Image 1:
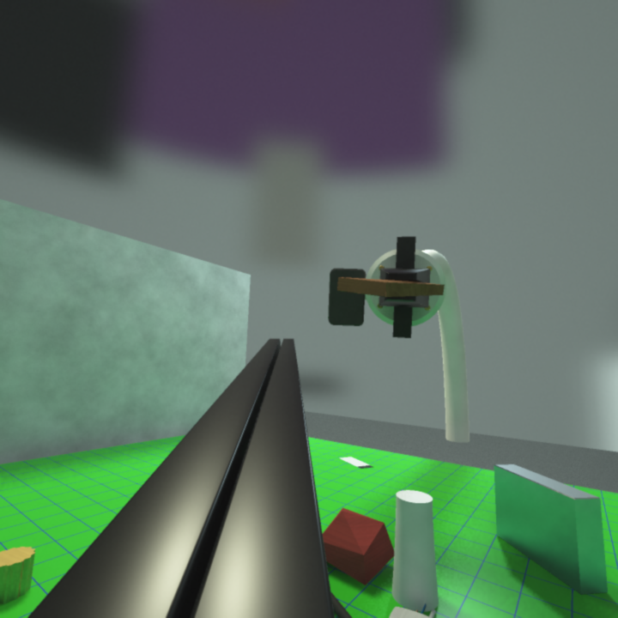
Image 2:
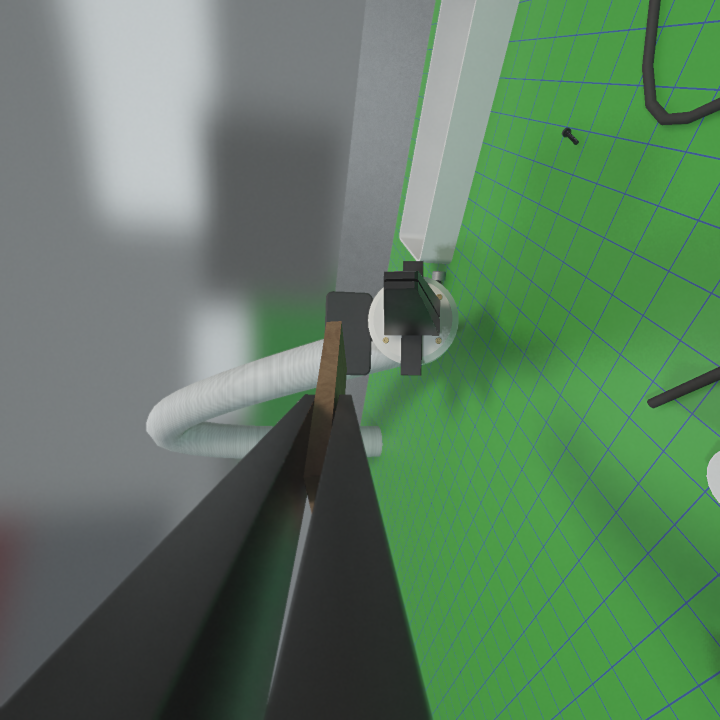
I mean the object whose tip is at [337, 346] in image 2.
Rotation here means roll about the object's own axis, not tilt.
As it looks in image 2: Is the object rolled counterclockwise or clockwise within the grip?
Counterclockwise

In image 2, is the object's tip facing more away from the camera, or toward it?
Away

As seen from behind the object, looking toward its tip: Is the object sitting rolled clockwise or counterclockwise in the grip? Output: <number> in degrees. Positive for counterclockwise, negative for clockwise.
+5

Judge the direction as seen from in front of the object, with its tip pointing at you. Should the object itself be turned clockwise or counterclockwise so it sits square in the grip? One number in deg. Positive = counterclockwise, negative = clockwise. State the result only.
+5

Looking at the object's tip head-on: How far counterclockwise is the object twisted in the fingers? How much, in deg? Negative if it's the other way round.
-5
